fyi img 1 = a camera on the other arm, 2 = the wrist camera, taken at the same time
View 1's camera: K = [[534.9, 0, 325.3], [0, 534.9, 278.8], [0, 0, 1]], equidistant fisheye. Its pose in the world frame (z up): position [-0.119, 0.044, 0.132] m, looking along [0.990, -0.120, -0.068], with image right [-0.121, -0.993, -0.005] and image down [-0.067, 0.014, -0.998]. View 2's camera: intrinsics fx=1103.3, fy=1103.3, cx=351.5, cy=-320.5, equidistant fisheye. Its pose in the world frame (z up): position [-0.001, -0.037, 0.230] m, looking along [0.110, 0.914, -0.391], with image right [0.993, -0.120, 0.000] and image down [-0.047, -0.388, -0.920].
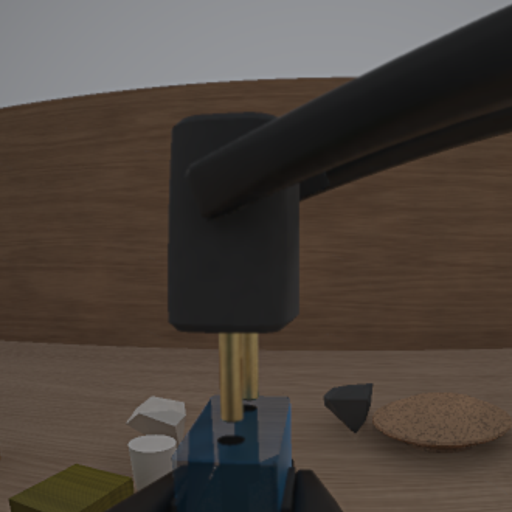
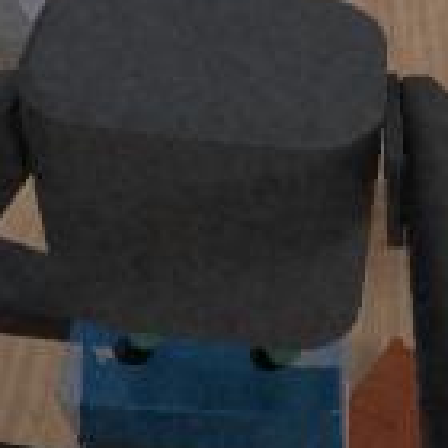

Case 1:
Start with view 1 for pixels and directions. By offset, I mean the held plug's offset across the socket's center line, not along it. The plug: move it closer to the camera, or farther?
Closer
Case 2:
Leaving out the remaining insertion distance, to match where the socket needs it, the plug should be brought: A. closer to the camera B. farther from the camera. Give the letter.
A
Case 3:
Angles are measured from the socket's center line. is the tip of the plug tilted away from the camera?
no
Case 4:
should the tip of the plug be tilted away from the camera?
yes
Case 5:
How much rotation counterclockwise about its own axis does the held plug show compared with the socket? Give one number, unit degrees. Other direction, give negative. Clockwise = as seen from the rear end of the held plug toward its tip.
-2
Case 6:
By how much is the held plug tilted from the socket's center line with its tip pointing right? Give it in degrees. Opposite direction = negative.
-1
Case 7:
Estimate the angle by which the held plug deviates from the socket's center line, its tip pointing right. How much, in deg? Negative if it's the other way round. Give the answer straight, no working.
-1
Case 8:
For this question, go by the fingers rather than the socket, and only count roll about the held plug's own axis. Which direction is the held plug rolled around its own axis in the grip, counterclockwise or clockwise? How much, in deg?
Clockwise, 2°
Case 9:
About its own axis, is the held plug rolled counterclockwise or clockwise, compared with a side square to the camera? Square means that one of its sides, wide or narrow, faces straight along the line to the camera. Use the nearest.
Clockwise
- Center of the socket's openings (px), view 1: (238,423)
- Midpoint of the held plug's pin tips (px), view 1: (241,409)
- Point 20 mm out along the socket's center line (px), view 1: (235,330)
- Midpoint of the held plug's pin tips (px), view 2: (213,346)
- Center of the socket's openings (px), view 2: (201,352)
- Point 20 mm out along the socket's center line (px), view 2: (182,272)
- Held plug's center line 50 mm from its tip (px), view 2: (205,100)
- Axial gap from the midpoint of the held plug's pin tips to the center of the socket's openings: 2 mm
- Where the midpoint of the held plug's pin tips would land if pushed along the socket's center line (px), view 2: (215,355)
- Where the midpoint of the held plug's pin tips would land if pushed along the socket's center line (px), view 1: (241,419)
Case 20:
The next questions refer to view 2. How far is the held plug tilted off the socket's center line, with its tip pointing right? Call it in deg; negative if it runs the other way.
-5
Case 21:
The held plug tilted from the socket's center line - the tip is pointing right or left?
Left
